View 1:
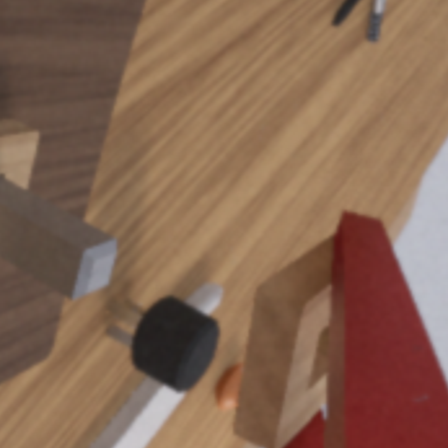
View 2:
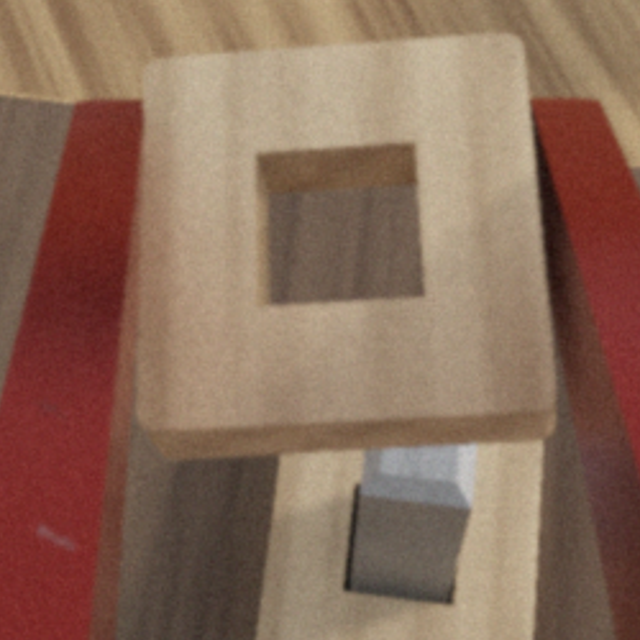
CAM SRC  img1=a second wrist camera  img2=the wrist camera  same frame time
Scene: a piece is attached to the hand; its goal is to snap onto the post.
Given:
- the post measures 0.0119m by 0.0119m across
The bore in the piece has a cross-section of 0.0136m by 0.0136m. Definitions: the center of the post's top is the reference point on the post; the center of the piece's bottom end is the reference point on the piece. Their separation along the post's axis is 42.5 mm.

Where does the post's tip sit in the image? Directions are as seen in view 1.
(101, 272)

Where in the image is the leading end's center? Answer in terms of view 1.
(287, 329)

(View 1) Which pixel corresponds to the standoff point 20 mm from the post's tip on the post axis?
(178, 315)

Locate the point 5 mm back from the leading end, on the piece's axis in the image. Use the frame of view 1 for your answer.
(310, 339)

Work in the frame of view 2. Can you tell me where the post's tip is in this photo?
(421, 440)

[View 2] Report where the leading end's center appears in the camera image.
(347, 261)

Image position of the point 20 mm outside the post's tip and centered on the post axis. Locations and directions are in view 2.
(434, 369)

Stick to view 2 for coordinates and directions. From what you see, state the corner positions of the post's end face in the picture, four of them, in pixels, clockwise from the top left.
(387, 399), (462, 409), (456, 482), (380, 472)

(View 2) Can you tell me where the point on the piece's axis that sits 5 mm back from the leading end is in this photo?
(342, 240)

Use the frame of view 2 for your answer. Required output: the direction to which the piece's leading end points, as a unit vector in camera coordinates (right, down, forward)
[0.12, 0.48, 0.87]

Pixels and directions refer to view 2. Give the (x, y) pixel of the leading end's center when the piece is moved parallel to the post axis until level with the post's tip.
(336, 432)

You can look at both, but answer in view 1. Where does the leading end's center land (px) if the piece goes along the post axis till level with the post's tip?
(110, 235)

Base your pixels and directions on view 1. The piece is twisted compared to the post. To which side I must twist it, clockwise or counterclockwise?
Clockwise

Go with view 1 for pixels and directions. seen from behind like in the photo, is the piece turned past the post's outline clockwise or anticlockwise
anticlockwise

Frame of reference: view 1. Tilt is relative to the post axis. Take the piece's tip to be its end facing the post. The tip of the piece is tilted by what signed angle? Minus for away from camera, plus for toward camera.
-8°

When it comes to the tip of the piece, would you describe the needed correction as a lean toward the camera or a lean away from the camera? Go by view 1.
Toward

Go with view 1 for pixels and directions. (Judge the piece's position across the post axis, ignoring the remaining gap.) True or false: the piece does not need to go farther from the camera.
False

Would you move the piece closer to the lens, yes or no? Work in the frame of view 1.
No

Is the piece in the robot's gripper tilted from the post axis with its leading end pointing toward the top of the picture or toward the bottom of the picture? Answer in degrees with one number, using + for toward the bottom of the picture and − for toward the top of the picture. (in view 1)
3

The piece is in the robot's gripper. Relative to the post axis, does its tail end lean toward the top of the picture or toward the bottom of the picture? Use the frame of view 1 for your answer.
up
